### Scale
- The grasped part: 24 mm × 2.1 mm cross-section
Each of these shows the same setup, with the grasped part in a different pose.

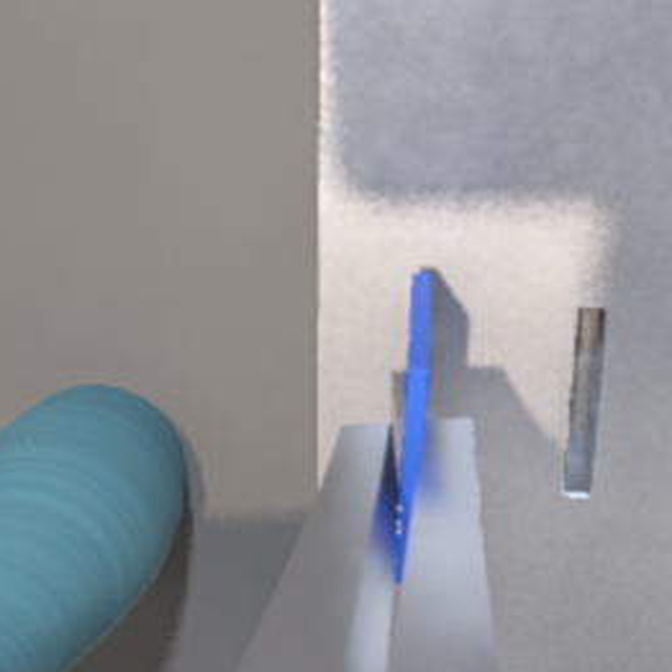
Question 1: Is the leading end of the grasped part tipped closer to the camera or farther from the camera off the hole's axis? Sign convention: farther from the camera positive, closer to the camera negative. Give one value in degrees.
-1.0
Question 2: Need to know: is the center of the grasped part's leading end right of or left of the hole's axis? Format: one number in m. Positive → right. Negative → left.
-0.0211
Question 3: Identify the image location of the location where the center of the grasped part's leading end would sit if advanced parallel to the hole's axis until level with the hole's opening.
(418,350)
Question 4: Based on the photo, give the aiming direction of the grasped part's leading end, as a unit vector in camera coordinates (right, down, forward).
[-0.07, -0.42, 0.91]

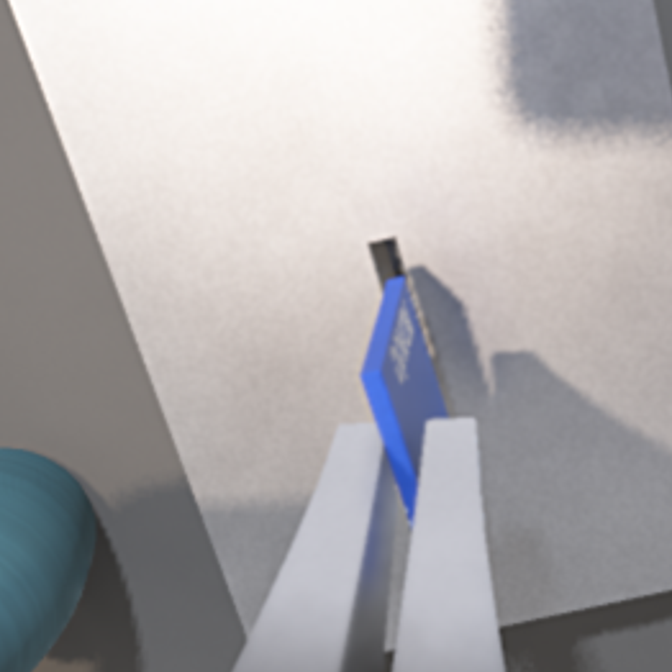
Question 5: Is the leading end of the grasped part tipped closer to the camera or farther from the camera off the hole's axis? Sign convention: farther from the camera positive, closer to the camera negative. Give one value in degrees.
0.0
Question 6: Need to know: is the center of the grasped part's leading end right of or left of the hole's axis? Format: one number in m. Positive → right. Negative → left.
+0.0028
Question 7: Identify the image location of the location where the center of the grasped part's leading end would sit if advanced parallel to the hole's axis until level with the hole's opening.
(430,343)
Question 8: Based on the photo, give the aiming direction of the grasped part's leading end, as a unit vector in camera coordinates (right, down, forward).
[-0.02, -0.41, 0.91]

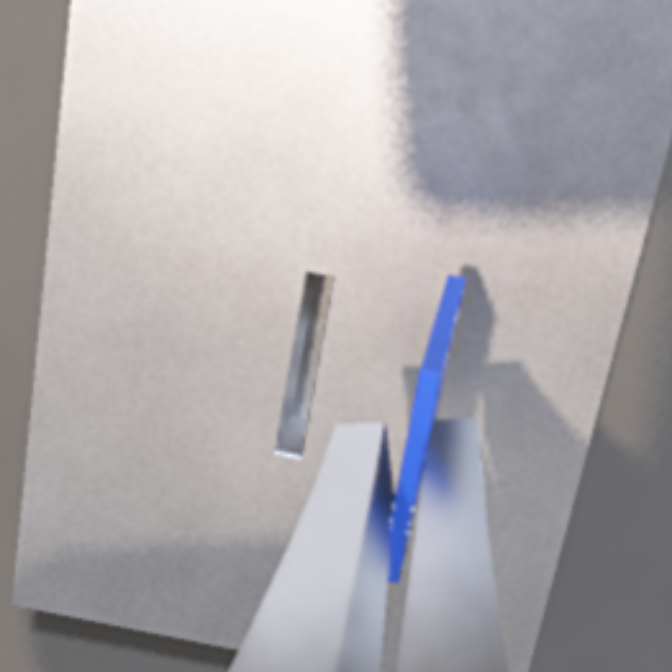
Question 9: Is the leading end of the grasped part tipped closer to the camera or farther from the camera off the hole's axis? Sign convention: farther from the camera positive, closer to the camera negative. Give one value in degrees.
-0.6
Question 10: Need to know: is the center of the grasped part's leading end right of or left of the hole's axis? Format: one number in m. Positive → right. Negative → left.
+0.0158
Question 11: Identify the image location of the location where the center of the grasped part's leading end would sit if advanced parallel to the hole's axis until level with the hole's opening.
(444,338)
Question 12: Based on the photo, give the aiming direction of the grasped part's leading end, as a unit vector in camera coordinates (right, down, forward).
[0.02, -0.41, 0.91]

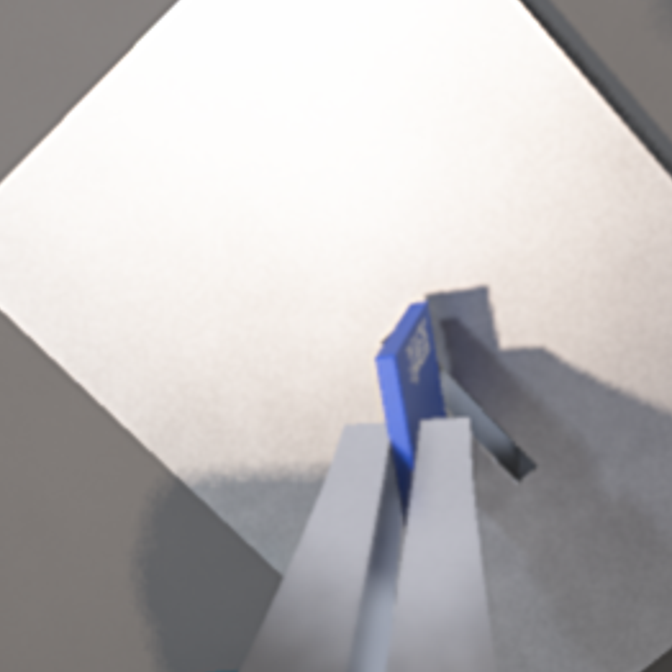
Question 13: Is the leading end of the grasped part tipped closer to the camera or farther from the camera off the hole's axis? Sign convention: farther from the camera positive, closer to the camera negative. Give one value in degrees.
+4.1
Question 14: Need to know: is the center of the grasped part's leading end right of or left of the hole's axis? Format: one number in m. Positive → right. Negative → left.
-0.0033
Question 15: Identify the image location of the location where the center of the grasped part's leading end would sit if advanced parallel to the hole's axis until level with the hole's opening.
(438,382)
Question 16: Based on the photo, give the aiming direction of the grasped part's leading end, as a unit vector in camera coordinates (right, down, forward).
[0.02, -0.27, 0.96]

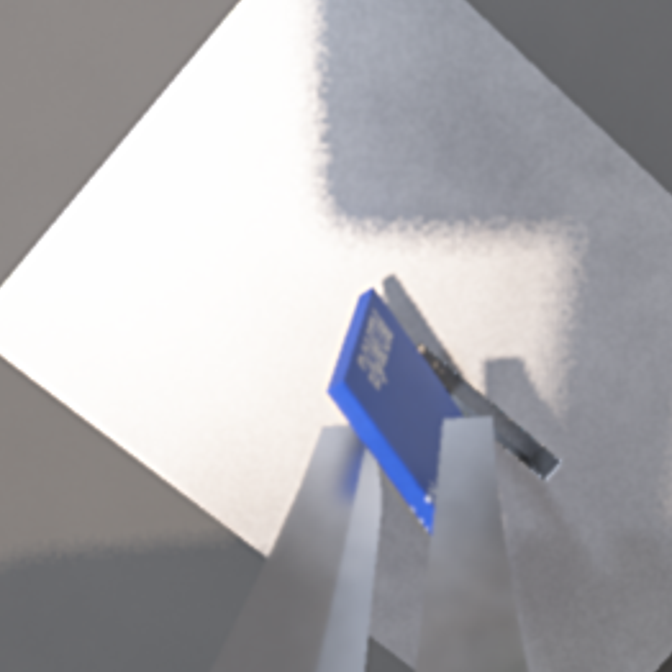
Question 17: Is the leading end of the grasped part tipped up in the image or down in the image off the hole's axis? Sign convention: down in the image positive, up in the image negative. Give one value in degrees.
-10.1
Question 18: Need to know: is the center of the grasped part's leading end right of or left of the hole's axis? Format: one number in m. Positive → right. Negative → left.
-0.0096
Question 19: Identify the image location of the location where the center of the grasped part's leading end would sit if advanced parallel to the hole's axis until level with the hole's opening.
(411,346)
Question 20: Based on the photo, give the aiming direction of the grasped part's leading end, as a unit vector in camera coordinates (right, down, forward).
[-0.02, -0.41, 0.91]
